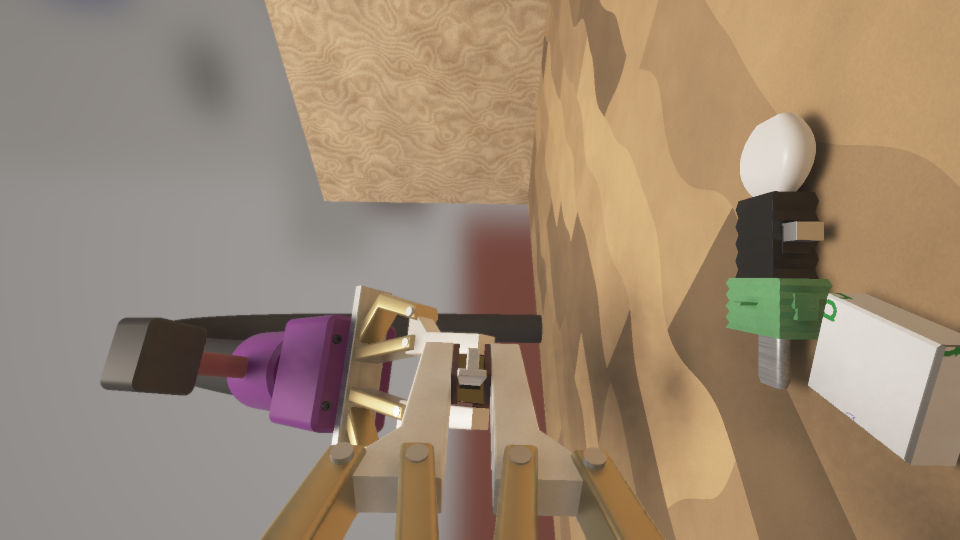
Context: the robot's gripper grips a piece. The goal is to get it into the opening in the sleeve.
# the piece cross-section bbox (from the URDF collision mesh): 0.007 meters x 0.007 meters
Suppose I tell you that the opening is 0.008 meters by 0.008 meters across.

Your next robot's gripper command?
It's lined up and straight, so guide it straight in.
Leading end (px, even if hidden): (470, 374)
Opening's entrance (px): (470, 378)
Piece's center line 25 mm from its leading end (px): (471, 370)
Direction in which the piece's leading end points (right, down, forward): [-0.04, 0.28, 0.96]
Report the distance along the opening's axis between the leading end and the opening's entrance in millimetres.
Hard to tell when looking along the axis: probably 8 to 28 mm. A side view would settle it.
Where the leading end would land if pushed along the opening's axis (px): (470, 377)
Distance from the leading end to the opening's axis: 0.4 mm
